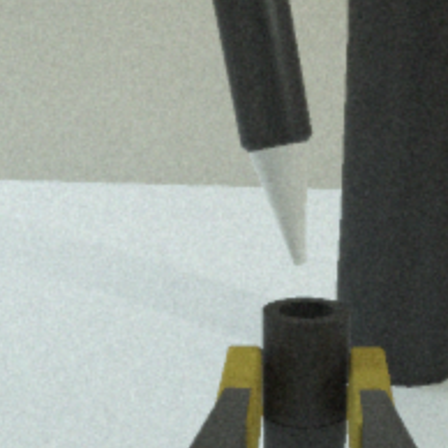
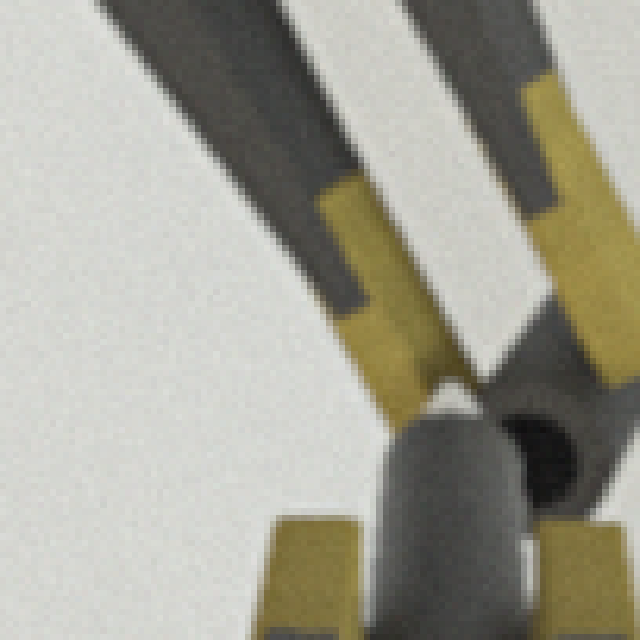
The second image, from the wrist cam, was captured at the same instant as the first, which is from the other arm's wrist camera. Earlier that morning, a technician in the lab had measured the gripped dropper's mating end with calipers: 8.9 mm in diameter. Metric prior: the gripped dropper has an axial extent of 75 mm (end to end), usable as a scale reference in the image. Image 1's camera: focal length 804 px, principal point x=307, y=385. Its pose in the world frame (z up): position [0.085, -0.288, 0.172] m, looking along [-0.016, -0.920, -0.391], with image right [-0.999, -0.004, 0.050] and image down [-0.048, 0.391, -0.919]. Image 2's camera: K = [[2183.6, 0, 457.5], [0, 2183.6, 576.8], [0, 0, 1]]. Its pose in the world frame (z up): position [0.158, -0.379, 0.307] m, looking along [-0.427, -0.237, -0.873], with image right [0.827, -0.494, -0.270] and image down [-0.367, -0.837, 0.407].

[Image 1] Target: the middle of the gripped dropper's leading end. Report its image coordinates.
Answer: x=299, y=264
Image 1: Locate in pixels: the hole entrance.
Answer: x=306, y=309
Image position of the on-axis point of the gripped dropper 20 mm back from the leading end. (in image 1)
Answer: x=274, y=130
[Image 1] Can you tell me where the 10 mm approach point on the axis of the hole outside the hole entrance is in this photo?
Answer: x=307, y=252
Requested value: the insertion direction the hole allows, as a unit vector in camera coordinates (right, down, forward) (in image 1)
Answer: [-0.02, 0.92, 0.39]
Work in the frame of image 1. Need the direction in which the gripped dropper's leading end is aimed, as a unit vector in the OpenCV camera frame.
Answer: [0.18, 0.95, 0.26]
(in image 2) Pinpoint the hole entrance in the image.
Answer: x=529, y=461
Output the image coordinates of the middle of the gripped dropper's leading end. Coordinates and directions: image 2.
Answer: x=452, y=392
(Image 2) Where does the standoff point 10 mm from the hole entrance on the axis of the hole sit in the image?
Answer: x=504, y=502
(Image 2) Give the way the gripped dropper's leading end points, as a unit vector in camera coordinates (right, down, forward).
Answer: [0.00, -0.42, 0.91]
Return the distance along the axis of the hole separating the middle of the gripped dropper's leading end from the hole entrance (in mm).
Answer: 10.6
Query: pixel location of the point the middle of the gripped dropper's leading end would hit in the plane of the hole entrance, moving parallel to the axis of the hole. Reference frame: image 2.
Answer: x=481, y=353
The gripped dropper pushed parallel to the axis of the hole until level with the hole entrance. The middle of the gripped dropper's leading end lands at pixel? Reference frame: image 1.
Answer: x=298, y=330
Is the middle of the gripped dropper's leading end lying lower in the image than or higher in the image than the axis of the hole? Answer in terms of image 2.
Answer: Higher
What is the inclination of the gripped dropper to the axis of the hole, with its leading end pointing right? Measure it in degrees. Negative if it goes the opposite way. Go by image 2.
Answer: -13.7
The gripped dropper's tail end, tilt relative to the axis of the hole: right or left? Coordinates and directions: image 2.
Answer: Right
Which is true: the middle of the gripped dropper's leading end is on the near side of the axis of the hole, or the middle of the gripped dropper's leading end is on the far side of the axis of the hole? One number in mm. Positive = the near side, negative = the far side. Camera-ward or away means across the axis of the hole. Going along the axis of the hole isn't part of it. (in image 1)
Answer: +10.7
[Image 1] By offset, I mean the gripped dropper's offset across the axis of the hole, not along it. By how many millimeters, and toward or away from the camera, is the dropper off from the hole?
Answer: 10.7 mm toward the camera.
